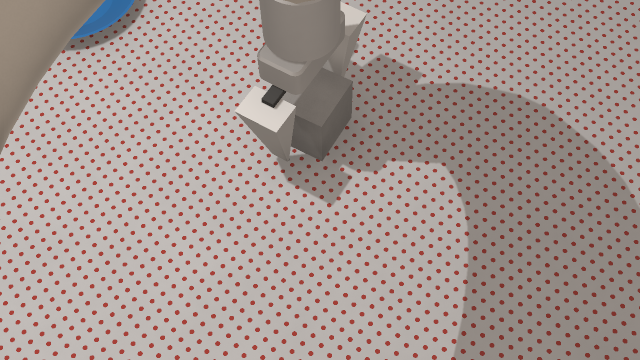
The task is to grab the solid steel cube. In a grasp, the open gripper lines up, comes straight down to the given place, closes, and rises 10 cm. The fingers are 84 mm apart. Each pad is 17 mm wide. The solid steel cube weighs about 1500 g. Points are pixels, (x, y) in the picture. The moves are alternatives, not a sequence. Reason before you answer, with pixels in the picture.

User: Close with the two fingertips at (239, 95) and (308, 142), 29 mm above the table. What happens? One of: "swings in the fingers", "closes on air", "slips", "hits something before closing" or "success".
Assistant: Way in: a finger hits the solid steel cube at (310, 122).
Answer: hits something before closing

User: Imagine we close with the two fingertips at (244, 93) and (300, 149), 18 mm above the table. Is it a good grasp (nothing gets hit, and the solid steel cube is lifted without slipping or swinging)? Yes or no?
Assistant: Way in: a finger hits the solid steel cube at (307, 120).
Answer: No
